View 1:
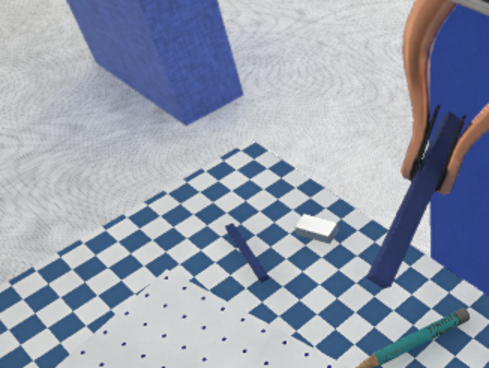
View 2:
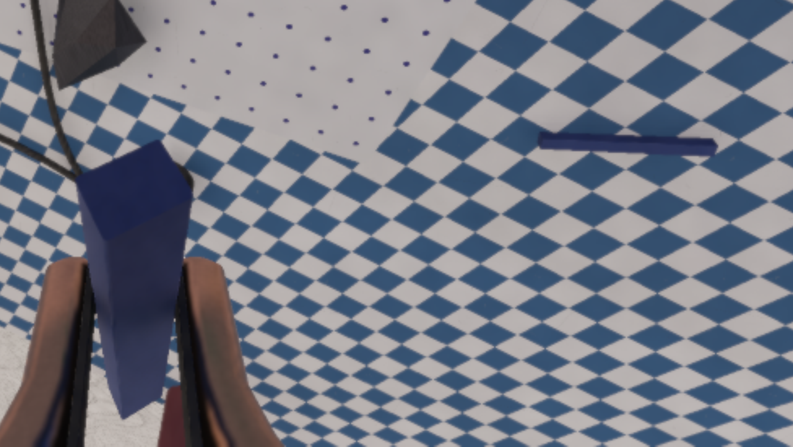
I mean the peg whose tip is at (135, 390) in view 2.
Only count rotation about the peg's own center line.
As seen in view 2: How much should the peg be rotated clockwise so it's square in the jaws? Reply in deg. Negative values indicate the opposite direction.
27
